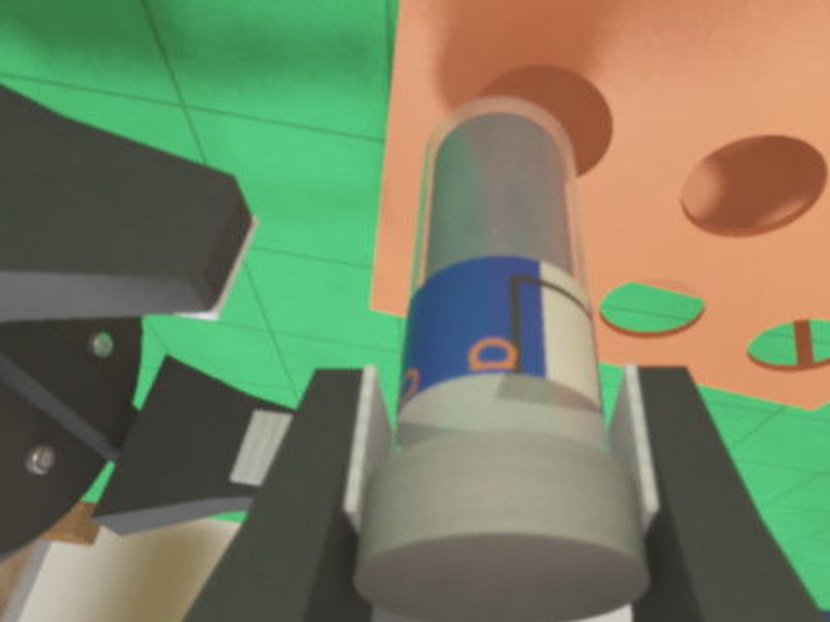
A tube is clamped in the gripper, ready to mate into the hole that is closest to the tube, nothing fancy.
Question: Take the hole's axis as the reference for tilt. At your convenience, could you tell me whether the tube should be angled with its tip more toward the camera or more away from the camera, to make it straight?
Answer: Toward
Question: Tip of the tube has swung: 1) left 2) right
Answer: 1
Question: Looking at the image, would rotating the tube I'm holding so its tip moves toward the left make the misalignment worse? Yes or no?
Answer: Yes
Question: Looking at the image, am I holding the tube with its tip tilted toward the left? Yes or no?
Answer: Yes
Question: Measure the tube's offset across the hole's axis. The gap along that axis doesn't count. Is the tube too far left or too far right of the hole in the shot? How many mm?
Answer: Left, 6.6 mm
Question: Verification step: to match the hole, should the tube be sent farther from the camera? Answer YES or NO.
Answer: YES
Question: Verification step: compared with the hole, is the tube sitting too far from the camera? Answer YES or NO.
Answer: NO
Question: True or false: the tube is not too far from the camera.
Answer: True
